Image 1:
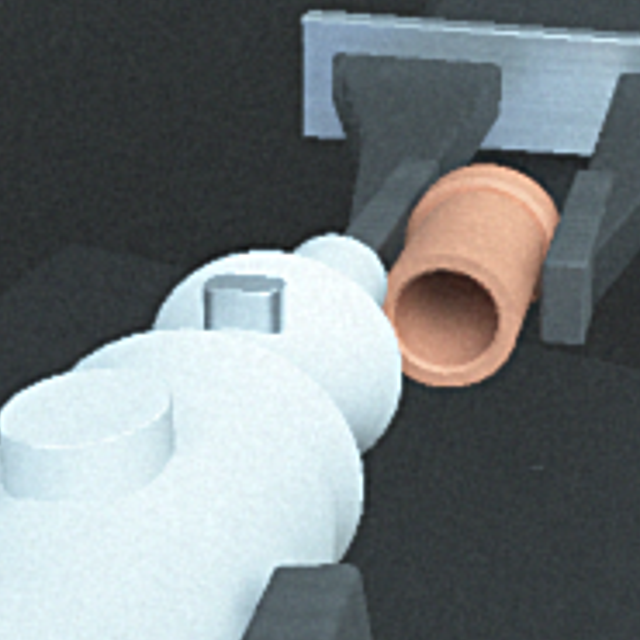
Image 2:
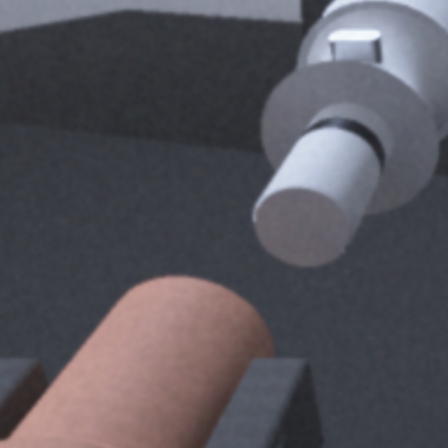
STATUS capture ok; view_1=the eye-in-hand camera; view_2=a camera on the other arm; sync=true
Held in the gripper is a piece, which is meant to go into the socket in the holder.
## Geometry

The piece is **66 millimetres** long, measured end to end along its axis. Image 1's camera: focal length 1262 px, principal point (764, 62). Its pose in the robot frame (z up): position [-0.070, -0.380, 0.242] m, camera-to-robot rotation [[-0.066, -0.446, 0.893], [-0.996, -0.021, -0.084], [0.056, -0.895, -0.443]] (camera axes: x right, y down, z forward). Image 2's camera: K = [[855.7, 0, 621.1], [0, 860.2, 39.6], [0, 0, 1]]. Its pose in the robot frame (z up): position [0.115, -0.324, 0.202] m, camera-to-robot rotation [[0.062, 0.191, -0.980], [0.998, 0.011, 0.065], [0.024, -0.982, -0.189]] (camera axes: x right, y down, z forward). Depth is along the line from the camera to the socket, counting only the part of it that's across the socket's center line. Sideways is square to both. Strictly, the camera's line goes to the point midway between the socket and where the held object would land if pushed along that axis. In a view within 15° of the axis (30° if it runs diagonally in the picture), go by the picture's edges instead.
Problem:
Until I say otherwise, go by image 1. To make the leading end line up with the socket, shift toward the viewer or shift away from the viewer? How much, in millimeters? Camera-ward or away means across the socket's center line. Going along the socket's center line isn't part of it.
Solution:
away, 2.4 mm

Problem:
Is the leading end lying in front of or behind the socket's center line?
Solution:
in front

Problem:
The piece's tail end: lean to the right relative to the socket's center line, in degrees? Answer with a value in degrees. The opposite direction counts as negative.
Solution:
+0.7

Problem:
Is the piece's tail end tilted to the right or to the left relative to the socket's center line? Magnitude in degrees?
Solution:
right, 0.7°

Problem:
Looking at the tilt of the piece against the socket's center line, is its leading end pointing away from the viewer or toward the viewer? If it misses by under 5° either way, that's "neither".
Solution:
neither
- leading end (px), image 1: (337, 281)
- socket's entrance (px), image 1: (445, 321)
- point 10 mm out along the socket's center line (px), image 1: (421, 367)
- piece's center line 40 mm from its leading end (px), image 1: (160, 533)
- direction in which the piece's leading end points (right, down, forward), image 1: [-0.03, -0.25, 0.97]
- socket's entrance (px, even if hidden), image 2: (192, 342)
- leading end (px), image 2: (302, 227)
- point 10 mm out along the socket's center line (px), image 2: (236, 274)
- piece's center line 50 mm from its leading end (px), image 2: (409, 34)
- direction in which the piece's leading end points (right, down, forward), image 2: [0.01, 0.39, -0.92]
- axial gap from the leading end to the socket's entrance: 7.7 mm
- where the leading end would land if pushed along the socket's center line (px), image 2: (272, 278)
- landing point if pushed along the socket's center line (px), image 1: (360, 249)

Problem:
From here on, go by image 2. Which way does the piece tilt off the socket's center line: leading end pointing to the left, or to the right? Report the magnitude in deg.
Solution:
right, 0.7°

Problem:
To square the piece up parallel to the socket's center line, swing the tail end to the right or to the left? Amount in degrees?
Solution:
right, 0.7°
